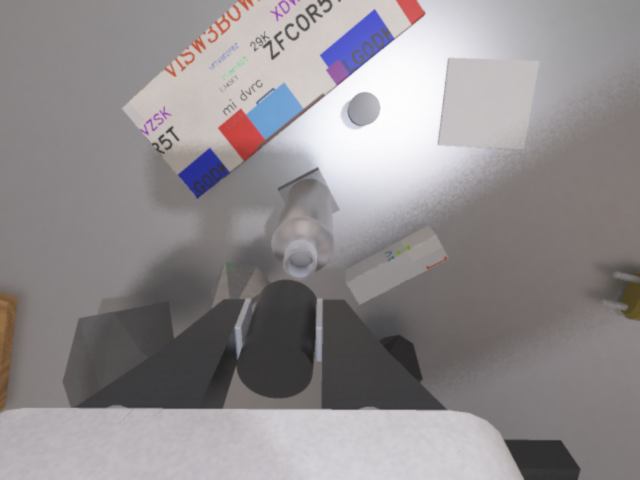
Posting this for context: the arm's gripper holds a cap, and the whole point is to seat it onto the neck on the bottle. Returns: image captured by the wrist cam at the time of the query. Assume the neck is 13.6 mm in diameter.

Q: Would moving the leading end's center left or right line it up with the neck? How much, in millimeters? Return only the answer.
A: 1.6 mm right

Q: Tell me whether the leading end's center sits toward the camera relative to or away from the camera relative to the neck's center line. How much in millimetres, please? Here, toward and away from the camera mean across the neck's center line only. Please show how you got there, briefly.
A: Leading end at x=288, y=305, neck at x=299, y=264
Gap along the axis ≈ 44.6 mm
Pushed straight on, it lands at x=298, y=249
Its miss has a component of 15.1 px toward the camera
Scale that way ≈ 2.35 px/mm
Offset = 15.1 / 2.35 = 6.4 mm
Answer: 6.4 mm toward

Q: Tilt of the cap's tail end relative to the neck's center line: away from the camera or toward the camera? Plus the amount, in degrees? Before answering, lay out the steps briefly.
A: Leading end at x=288, y=305
20 mm back along its center line: x=278, y=353
If it were straight, that would be at x=280, y=346
The difference has a component of 7.5 px away from the camera
At about 3.51 px/mm, that's 7.5 / 3.51 = 2.1 mm
Its tail end leans asin(2.1 / 20) = 6° that way, so its leading end points toward the camera
Answer: 6 deg away

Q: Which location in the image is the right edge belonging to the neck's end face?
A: x=316, y=267

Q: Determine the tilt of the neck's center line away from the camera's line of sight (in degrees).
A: 24

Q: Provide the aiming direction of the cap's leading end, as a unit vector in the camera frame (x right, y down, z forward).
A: [0.05, -0.43, 0.90]
